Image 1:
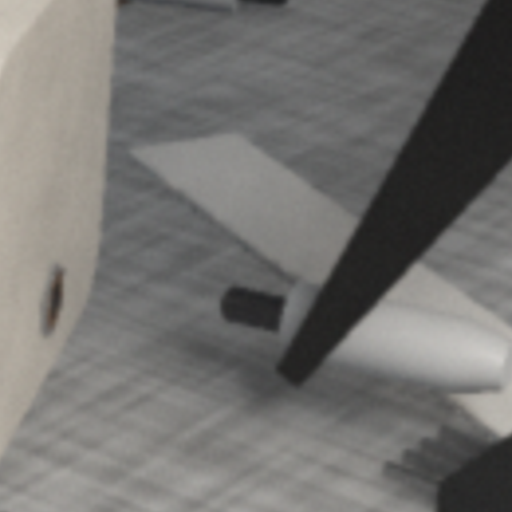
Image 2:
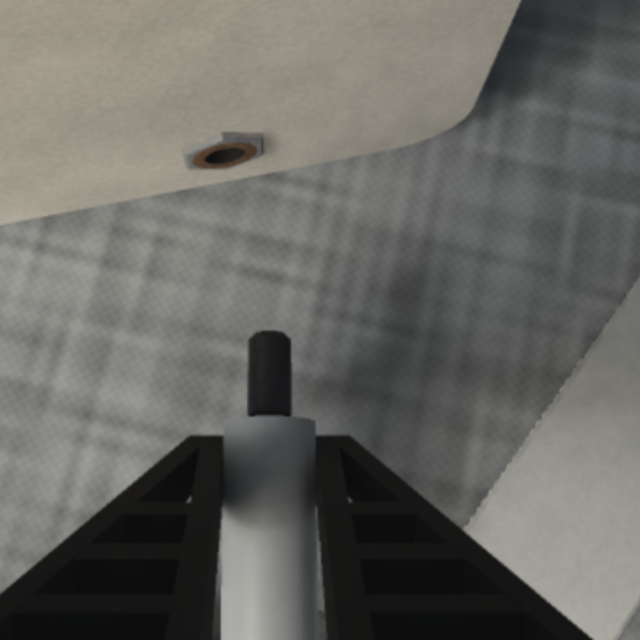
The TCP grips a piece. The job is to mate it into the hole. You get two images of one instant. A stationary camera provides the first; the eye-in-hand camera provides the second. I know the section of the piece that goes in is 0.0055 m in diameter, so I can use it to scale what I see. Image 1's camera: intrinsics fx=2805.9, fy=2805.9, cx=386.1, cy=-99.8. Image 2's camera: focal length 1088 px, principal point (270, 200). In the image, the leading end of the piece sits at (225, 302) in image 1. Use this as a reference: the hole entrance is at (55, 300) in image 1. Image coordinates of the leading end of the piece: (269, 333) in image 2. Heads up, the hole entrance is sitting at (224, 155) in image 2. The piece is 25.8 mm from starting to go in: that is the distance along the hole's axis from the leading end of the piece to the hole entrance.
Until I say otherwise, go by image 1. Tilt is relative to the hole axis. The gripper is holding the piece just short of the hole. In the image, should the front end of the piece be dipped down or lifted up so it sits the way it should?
down
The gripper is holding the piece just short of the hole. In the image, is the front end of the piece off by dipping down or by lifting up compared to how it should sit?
up
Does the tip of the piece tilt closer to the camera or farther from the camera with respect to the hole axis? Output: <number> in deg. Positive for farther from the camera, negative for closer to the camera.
11
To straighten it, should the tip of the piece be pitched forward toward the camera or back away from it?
The tip should be pitched forward toward the camera.
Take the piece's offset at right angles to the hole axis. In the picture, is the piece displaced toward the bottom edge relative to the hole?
No
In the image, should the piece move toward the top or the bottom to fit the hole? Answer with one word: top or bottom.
bottom
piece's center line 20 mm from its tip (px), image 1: (349, 330)
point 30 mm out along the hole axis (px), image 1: (249, 328)
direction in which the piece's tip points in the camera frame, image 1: [-0.94, -0.17, 0.29]
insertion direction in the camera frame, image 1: [-0.99, -0.12, 0.10]
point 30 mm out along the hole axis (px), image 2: (268, 371)
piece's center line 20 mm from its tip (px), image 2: (269, 497)
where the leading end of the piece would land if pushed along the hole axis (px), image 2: (231, 146)
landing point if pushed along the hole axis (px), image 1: (58, 278)
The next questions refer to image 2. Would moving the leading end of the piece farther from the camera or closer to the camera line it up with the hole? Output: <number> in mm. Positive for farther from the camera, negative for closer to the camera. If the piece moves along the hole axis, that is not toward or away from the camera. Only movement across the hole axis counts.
3.1
